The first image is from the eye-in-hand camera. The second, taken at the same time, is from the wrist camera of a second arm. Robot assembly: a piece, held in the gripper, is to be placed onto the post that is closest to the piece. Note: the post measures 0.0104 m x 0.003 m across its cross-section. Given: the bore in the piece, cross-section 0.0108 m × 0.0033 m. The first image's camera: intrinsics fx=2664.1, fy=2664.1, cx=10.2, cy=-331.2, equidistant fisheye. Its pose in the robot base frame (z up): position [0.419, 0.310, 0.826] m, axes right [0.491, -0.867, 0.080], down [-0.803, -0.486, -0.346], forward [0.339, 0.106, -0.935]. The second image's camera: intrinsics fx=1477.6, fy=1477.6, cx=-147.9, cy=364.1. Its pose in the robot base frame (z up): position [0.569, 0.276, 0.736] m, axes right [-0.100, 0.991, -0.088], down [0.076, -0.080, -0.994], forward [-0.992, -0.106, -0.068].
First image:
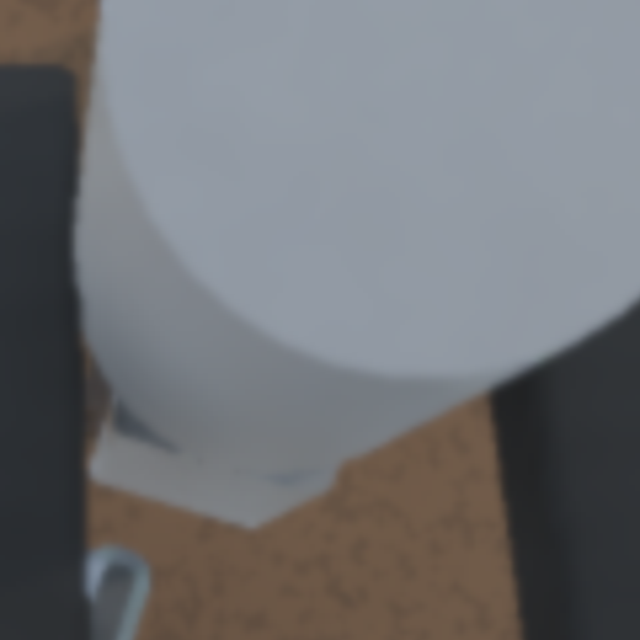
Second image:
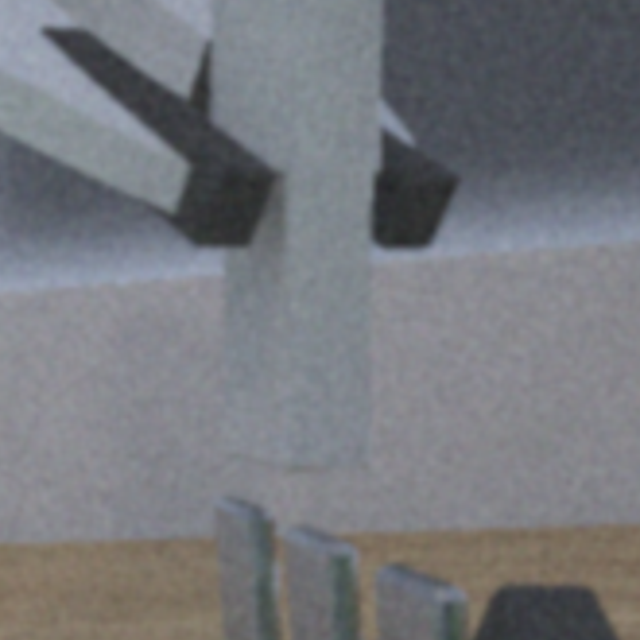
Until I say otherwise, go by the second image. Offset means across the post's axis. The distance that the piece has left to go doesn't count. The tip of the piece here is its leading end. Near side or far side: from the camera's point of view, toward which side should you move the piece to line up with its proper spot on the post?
Near side
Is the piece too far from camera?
Yes
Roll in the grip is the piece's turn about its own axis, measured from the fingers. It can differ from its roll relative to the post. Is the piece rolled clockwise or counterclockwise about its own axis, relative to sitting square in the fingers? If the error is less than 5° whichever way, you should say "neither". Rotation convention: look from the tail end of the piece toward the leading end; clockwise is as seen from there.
clockwise
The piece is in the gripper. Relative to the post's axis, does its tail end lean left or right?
right
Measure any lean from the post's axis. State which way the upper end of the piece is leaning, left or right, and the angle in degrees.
Right, 3.9 degrees
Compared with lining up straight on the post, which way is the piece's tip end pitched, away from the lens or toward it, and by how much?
Toward the lens, 2.4°
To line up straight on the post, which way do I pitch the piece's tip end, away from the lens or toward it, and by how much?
Away from the lens, 2.4°
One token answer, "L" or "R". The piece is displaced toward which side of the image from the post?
L
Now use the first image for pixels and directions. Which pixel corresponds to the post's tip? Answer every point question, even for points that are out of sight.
[209, 283]
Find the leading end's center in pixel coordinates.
[225, 337]
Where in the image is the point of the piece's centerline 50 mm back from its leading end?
[389, 92]
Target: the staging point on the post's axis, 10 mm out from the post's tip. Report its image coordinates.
[246, 252]
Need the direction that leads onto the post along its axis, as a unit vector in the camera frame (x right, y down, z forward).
[-0.08, 0.35, 0.93]
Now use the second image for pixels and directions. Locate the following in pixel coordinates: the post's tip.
[318, 534]
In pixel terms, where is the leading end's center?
[292, 460]
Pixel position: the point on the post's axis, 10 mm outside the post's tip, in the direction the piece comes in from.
[310, 418]
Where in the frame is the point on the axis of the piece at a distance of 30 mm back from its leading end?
[294, 115]
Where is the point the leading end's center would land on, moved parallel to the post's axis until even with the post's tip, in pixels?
[297, 529]
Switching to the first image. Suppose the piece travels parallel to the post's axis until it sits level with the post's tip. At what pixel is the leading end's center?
[203, 351]
